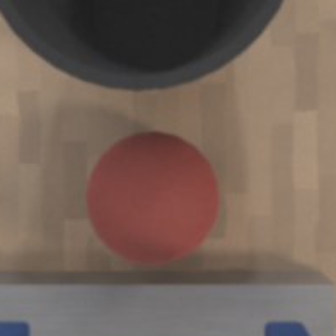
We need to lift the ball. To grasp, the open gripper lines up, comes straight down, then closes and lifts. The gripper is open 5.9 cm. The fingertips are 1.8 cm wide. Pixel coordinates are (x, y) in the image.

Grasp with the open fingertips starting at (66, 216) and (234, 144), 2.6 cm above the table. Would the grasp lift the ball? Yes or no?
Yes
